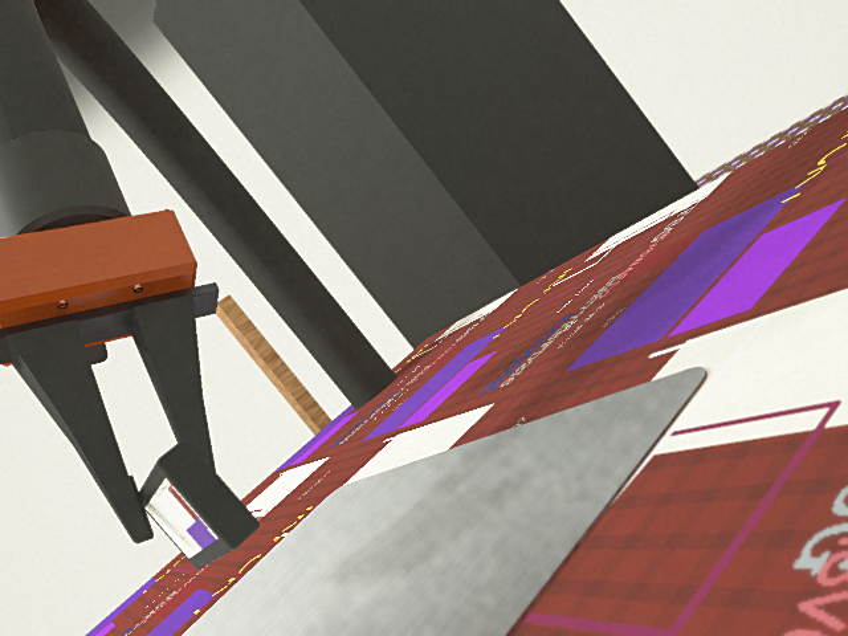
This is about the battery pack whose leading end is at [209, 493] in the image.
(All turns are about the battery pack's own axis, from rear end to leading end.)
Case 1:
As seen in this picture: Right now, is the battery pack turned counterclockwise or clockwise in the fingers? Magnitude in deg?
Counterclockwise, 22 degrees

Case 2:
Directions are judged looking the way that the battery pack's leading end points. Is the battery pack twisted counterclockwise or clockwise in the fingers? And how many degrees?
Clockwise, 22 degrees

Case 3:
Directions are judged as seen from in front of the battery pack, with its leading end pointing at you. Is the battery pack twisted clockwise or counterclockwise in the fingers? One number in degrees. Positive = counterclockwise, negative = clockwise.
+22
